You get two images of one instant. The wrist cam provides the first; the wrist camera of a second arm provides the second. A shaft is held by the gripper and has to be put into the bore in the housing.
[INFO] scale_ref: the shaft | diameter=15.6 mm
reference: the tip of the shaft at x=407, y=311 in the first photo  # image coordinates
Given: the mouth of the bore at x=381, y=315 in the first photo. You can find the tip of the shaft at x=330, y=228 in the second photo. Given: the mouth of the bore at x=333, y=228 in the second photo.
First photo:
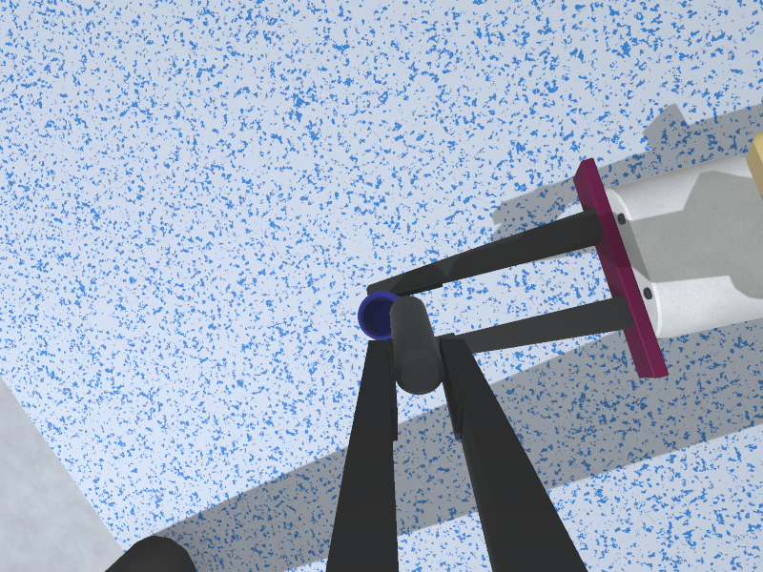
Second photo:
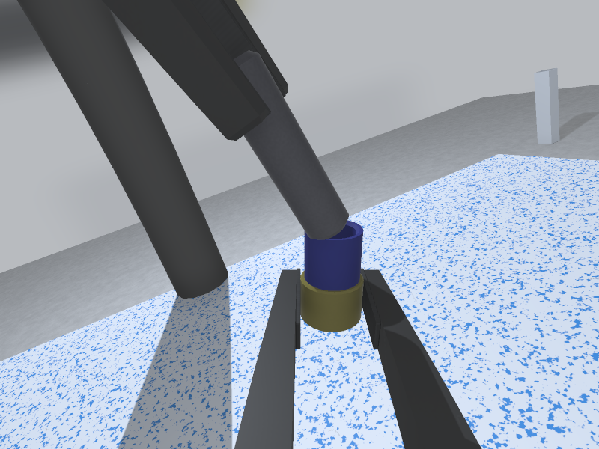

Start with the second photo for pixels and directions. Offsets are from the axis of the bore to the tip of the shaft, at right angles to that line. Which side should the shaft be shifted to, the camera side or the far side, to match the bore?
The far side, 12.7 mm.
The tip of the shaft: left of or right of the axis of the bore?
left
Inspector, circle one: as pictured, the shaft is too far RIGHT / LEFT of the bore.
Left
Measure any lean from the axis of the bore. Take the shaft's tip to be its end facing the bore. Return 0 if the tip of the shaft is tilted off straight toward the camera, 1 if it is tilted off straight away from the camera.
1
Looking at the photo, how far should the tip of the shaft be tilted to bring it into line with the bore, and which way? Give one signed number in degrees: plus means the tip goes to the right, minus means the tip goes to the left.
-29°
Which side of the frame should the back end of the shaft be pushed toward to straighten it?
Right
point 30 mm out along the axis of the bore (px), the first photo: x=363, y=305
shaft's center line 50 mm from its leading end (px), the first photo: x=417, y=362
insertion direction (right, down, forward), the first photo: [0.22, 0.17, 0.96]
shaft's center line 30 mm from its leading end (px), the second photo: x=285, y=153
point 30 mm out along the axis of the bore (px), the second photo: x=336, y=148
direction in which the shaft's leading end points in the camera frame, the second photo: [0.49, 0.76, 0.42]
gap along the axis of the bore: 5.0 mm
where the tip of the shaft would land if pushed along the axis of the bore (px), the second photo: x=330, y=242
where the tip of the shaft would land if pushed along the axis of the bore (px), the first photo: x=409, y=313
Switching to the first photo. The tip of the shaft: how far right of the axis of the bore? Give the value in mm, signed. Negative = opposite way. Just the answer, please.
12.7
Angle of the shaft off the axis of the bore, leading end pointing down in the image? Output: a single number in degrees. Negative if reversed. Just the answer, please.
-27
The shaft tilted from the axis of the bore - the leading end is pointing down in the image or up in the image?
up
